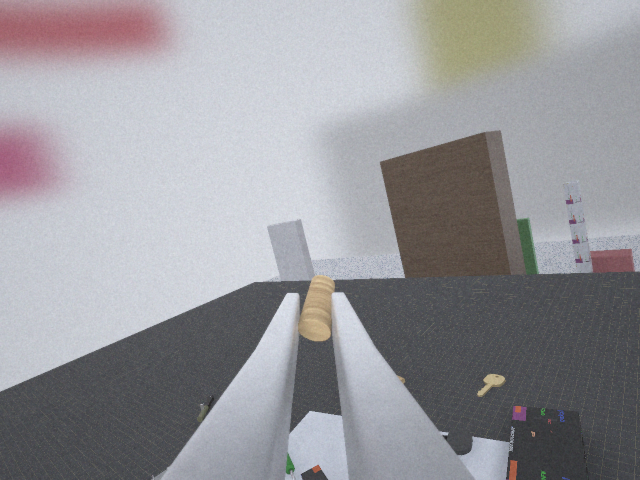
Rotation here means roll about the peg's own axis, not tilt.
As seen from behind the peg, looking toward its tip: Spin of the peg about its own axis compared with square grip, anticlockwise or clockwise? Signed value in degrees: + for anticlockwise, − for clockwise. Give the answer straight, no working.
-16
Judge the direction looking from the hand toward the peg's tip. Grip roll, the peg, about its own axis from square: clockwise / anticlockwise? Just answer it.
Clockwise
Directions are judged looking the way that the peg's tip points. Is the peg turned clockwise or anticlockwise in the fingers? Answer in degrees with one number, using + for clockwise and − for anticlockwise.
16
